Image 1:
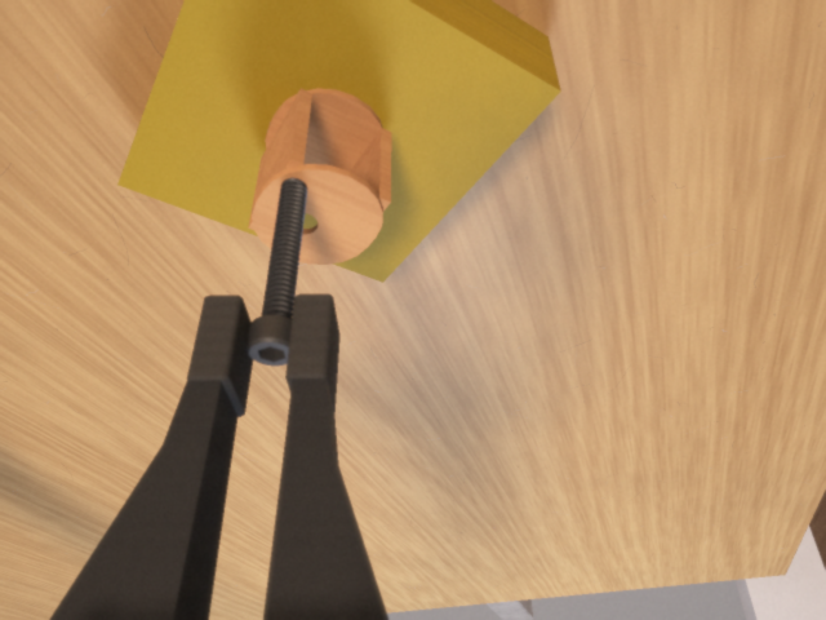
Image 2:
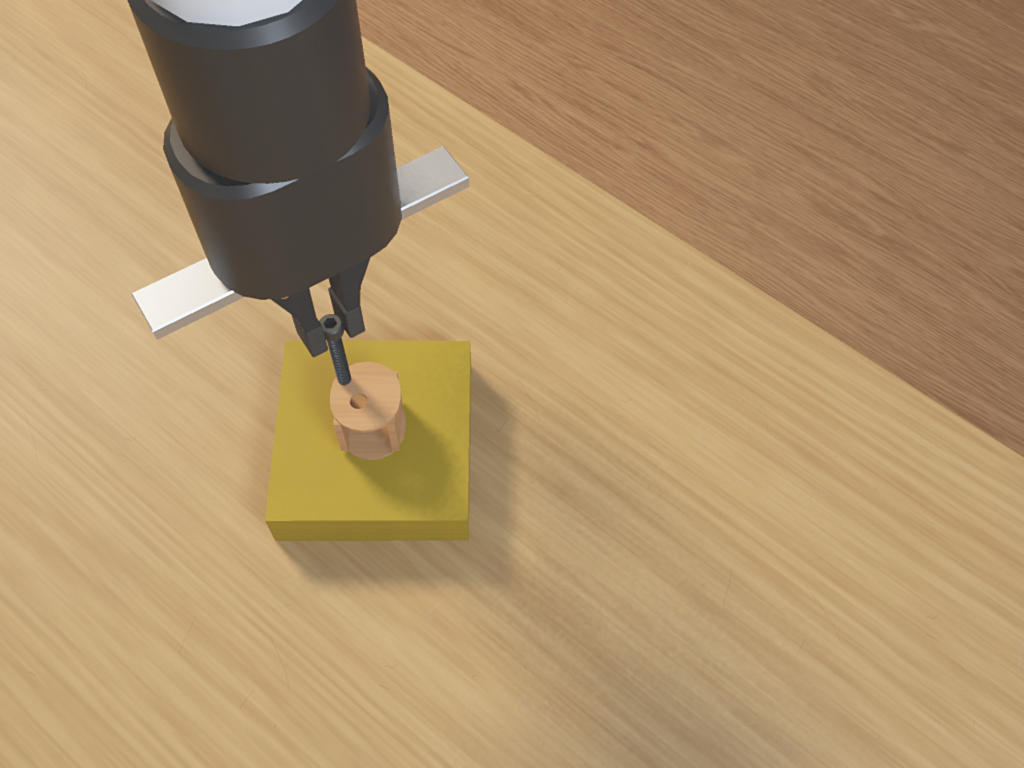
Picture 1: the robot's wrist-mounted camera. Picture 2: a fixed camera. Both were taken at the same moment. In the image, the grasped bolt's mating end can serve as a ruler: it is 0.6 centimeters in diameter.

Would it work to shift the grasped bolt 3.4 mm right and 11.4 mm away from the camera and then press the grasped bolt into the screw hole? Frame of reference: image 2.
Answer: Not yet. That move goes the wrong way. Move the grasped bolt 3.4 mm right and 11.4 mm towards the camera. Then push it straight in.
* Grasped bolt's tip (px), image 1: (294, 186)
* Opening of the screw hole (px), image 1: (302, 223)
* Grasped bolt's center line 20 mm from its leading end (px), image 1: (285, 255)
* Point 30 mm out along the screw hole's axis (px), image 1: (289, 329)
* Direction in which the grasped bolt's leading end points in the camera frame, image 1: [-0.02, -0.81, 0.59]
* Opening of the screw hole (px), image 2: (358, 401)
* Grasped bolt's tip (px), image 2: (344, 379)
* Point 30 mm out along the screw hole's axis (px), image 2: (349, 364)
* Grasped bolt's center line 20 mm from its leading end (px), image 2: (338, 355)
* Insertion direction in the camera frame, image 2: [-0.01, 0.49, 0.87]
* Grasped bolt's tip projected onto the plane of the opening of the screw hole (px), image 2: (344, 379)
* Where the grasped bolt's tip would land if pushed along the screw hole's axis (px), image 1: (294, 186)
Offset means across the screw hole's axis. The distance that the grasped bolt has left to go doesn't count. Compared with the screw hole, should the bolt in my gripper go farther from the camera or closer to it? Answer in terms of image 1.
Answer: It should go farther from the camera.
